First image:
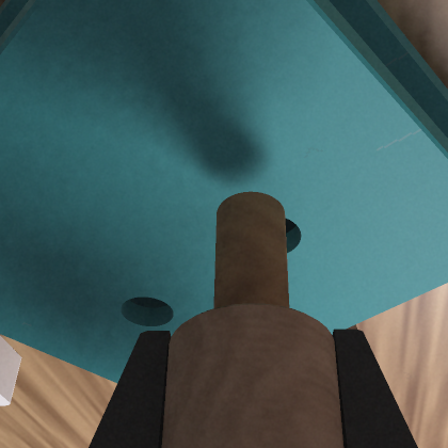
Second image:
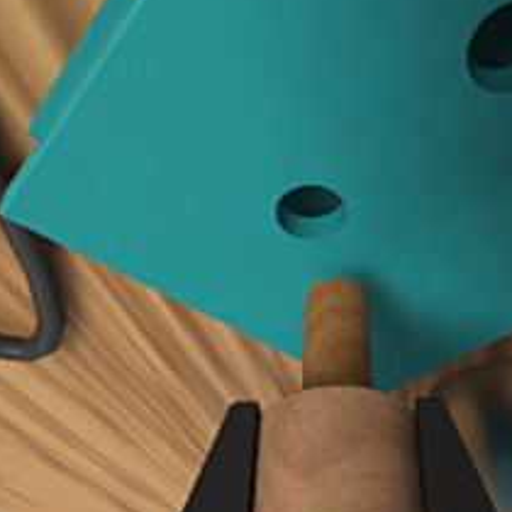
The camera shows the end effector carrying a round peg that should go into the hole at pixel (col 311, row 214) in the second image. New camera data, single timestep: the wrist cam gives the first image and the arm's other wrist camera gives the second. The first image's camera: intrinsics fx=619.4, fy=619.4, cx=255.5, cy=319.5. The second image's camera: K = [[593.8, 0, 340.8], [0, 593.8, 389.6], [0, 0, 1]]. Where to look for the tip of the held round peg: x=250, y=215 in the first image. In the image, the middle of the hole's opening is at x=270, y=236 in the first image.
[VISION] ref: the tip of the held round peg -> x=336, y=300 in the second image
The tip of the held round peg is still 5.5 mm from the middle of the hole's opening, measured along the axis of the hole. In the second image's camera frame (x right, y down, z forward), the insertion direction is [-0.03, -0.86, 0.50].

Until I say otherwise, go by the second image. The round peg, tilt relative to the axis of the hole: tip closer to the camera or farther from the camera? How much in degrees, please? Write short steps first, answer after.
Tip at x=336, y=300
20 mm back along its center line: x=337, y=432
If it were straight, that would be at x=341, y=434
The difference has a component of 2.2 px closer to the camera
At about 3.76 px/mm, that's 2.2 / 3.76 = 0.6 mm
Its back end leans asin(0.6 / 20) = 2° that way, so its tip points farther from the camera
Answer: farther, 2°
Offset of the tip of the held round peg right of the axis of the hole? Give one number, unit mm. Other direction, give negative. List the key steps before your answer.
Tip at x=336, y=300, hole at x=311, y=214
Gap along the axis ≈ 5.5 mm
Pushed straight in, it lands at x=335, y=269
Its miss has a component of 22.7 px right
Scale that way ≈ 7.59 px/mm
Offset = 22.7 / 7.59 = 3.0 mm
Answer: 3.0
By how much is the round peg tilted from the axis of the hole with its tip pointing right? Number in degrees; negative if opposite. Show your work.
Tip at x=336, y=300
20 mm back along its center line: x=337, y=432
If it were straight, that would be at x=341, y=434
The difference has a component of 3.7 px left
At about 8.54 px/mm, that's 3.7 / 8.54 = 0.4 mm
Its back end leans asin(0.4 / 20) = 1° that way, so its tip points right
Answer: 1
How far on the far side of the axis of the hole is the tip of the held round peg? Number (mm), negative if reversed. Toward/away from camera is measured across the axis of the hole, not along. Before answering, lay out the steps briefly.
The second image: tip at x=336, y=300, hole at x=311, y=214
The first image: tip at x=250, y=215, hole at x=270, y=236
Let g be the gap along the axis, d the offset away from the second image's camera, and s the offset to the right in the second image
s ≈ 3.0 mm
In the second image it looks 11.1 mm out along the axis: 0.68 g + 0.73 d - 0.02 s = 11.1
In the first image it looks -2.7 mm out along the axis: 0.75 g - 0.66 d - 0.04 s = -2.7
Solving: g = 5.5 mm, d = 10.2 mm
Answer: 10.2
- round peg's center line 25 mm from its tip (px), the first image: x=252, y=397
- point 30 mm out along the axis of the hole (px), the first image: x=270, y=429
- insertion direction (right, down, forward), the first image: [0.01, -0.83, 0.55]
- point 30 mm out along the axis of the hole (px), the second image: x=313, y=430
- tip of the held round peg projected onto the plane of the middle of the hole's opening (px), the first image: x=251, y=184
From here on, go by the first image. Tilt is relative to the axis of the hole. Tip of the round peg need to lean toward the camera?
No
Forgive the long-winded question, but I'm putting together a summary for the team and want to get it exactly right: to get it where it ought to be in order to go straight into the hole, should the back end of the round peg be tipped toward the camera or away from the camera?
Toward
